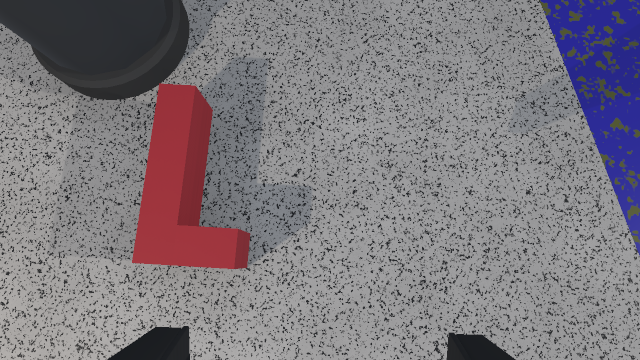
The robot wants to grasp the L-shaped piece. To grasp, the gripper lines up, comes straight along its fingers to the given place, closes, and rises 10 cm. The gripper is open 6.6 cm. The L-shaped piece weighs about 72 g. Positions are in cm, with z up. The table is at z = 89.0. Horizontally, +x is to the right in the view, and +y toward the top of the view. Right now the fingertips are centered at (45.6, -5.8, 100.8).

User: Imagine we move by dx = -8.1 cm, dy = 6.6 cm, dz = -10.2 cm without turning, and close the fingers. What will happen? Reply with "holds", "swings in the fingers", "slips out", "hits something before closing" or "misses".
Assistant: holds

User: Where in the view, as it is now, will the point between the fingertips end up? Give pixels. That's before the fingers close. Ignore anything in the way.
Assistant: (171, 179)

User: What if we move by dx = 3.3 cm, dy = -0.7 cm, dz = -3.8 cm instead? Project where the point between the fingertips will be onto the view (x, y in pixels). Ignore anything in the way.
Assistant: (412, 347)

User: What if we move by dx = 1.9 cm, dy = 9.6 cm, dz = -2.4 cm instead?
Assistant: (370, 56)

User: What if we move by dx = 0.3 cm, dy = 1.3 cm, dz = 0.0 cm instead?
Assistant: (330, 296)

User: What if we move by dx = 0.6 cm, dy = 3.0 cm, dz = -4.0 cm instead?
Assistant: (335, 240)
